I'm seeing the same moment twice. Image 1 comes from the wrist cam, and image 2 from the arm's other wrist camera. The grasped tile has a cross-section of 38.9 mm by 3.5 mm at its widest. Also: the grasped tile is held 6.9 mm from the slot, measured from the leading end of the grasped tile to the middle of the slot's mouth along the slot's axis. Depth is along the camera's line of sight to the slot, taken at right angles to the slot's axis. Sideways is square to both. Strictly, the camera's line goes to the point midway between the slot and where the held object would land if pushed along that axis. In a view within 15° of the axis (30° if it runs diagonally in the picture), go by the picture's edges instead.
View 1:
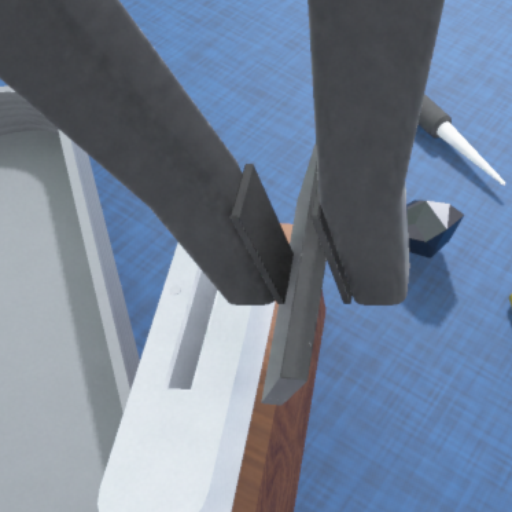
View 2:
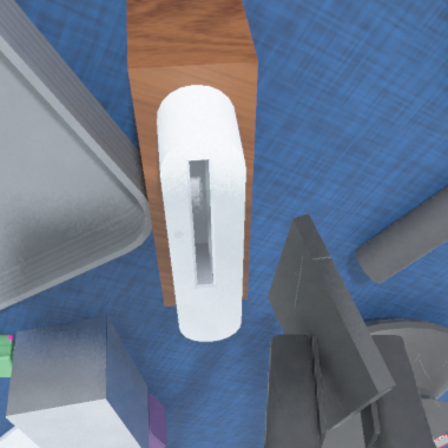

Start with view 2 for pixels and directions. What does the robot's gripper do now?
Swing the grasped tile's back end 13° to the left and 17° nearer to the camera, pivoting on its leading end. Move the grasped tile 17.0 mm to the left and 6.3 mm nearer to the camera. Then guide it straight in.
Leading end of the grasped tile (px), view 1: [289, 298]
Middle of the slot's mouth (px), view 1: [204, 292]
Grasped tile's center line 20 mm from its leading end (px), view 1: [302, 269]
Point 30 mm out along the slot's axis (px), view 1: [158, 195]
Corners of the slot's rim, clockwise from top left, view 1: [217, 210], [237, 212], [189, 388], [166, 387]
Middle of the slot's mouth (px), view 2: [202, 231]
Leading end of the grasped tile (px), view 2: [284, 260]
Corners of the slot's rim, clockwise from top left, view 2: [188, 162], [209, 161], [213, 285], [197, 286]
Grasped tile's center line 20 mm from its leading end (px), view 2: [322, 339]
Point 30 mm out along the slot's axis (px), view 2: [216, 345]
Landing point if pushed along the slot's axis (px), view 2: [279, 237]
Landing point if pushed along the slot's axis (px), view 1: [294, 315]

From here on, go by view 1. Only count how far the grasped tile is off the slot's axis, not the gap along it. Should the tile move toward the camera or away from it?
away

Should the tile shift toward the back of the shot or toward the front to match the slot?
Toward the back

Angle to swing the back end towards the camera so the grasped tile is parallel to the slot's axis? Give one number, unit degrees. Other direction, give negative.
-20

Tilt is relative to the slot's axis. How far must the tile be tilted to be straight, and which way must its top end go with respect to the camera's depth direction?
20 degrees, top end away from the camera
